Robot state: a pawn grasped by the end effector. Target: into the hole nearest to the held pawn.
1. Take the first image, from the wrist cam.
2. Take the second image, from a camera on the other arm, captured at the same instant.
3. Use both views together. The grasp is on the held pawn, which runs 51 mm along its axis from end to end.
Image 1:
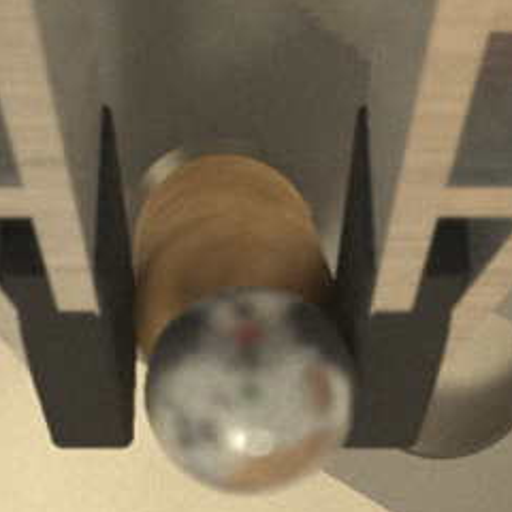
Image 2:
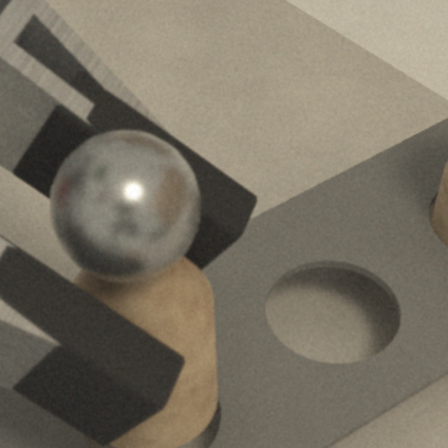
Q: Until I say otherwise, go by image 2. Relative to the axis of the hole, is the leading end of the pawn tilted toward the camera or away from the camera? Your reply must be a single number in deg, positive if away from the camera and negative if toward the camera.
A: -3
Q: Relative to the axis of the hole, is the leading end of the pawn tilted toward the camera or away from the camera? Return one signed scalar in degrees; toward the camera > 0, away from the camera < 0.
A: +3
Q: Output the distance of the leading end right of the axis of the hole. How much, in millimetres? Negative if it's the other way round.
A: +0.2
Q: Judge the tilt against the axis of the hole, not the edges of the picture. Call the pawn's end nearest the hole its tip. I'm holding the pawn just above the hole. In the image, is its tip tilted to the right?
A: Yes
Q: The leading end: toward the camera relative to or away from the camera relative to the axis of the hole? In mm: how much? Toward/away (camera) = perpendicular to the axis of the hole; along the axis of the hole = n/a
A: away, 0.4 mm
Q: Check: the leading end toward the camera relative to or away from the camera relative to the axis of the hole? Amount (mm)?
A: away, 0.4 mm
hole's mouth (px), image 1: (219, 233)
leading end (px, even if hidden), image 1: (224, 244)
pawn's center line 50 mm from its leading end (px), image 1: (257, 438)
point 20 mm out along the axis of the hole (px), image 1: (224, 302)
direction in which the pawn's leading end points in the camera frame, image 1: [-0.07, -0.54, 0.84]
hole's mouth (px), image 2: (149, 413)
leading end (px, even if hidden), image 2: (150, 398)
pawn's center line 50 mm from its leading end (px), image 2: (118, 152)
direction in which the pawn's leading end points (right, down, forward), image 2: [0.10, 0.65, 0.75]
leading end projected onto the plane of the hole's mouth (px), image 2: (150, 410)
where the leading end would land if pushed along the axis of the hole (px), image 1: (223, 233)
